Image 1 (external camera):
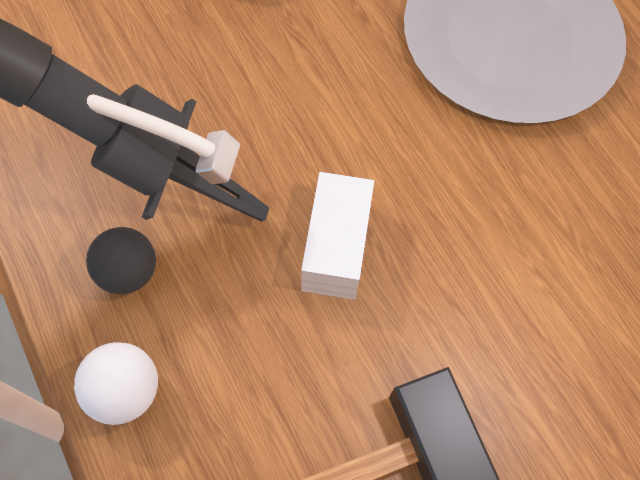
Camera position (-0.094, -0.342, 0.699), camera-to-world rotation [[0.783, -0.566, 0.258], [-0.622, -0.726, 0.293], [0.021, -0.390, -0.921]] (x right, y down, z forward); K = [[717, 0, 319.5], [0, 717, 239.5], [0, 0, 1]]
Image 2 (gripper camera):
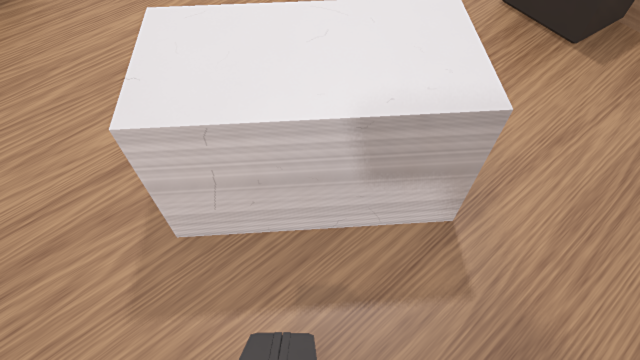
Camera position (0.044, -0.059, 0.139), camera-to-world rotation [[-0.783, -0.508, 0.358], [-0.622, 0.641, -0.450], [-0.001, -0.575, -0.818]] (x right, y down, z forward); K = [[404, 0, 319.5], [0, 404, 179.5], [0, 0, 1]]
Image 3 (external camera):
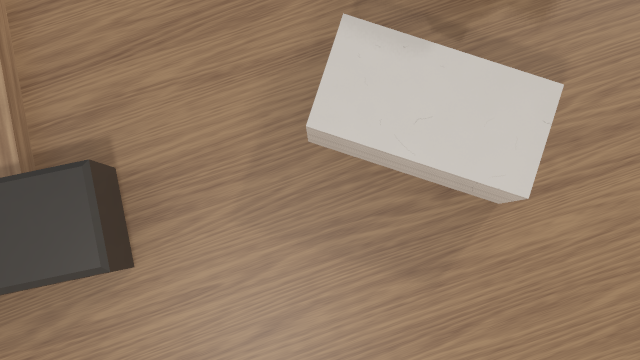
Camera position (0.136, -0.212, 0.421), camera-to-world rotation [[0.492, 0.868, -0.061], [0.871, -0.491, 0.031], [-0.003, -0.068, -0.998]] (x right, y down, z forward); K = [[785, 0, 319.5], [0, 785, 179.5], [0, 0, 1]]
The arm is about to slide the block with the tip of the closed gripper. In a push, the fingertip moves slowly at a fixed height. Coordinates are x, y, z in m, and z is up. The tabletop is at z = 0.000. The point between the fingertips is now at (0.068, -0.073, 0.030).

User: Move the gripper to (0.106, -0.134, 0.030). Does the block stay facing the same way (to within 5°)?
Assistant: Yes

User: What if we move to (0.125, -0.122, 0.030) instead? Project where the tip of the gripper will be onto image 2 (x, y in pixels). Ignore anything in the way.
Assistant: (252, 129)

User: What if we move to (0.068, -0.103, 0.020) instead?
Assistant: (347, 271)

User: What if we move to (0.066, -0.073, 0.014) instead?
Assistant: (290, 357)
